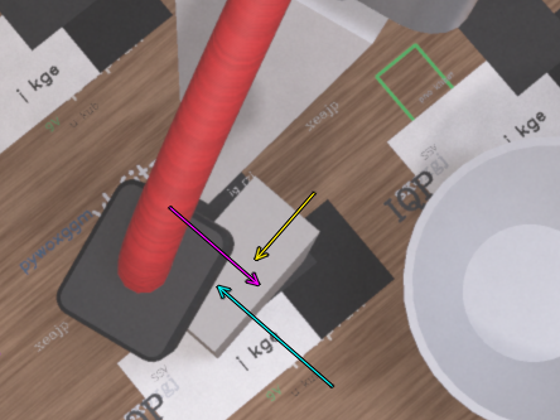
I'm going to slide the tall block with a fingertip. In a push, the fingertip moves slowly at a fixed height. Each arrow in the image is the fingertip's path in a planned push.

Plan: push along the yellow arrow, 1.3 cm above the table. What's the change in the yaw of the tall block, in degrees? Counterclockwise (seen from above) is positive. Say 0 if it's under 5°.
0
